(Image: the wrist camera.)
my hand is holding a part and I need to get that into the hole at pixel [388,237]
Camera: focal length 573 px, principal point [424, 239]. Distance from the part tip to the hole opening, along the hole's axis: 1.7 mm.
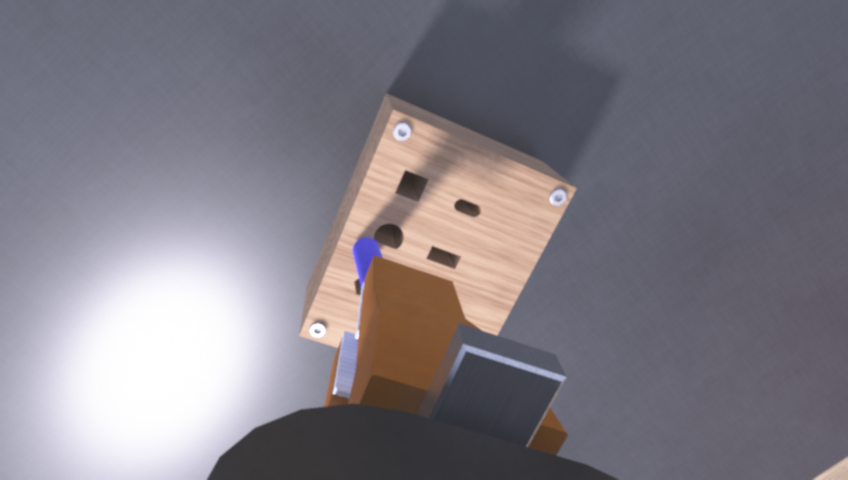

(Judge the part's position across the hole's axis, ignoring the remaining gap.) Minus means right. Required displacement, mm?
-8.8 mm
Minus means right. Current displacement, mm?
8.8 mm
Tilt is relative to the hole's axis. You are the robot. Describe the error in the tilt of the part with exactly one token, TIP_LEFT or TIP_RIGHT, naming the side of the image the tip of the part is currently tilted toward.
TIP_LEFT
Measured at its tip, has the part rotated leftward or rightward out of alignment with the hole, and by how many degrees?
Leftward, 5°
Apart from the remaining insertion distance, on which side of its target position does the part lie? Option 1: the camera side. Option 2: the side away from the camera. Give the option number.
2
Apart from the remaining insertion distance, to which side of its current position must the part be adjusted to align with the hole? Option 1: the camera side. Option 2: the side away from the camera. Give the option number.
1
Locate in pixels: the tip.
[365, 249]
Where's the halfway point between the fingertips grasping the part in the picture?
[392, 321]
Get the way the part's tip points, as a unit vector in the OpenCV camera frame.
[-0.21, -0.38, 0.90]
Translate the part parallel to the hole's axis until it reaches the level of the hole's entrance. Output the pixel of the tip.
[365, 247]
